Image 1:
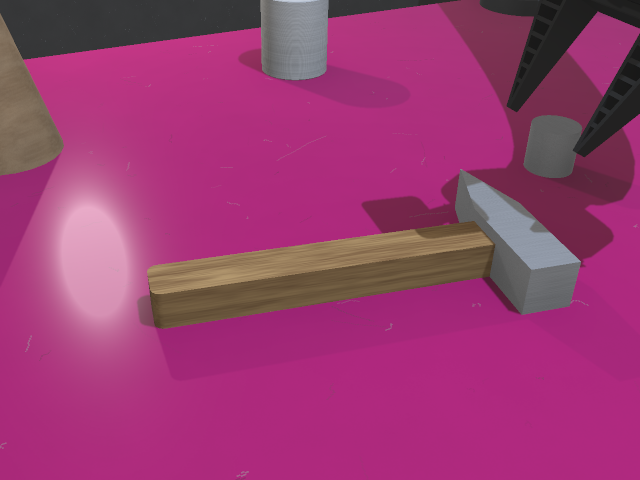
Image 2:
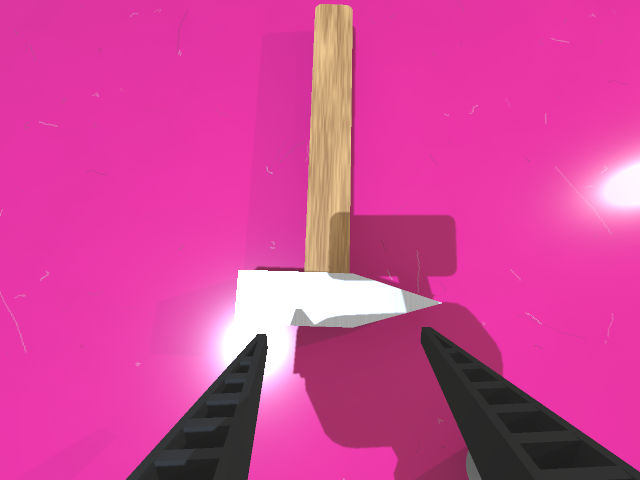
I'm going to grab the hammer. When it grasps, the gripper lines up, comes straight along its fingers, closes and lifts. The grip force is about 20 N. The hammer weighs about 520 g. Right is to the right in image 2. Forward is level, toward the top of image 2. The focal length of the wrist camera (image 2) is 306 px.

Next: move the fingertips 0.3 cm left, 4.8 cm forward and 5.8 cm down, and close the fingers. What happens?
It's held firmly, and lifts cleanly.
